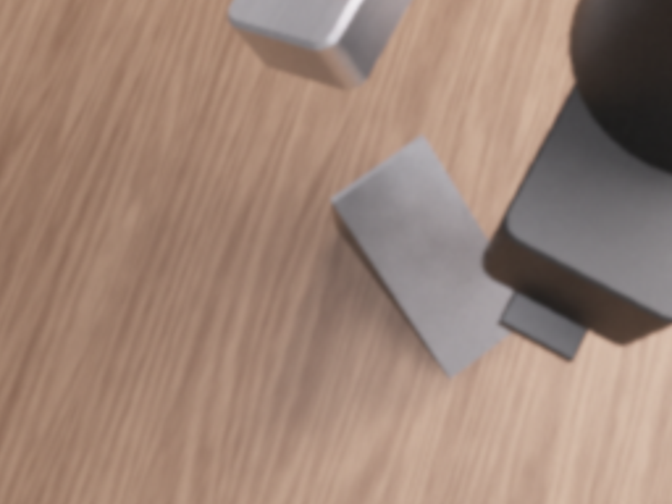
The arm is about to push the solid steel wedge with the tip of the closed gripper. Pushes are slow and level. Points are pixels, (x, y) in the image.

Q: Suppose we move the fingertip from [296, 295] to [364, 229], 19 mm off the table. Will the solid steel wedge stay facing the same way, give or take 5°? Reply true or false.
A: false
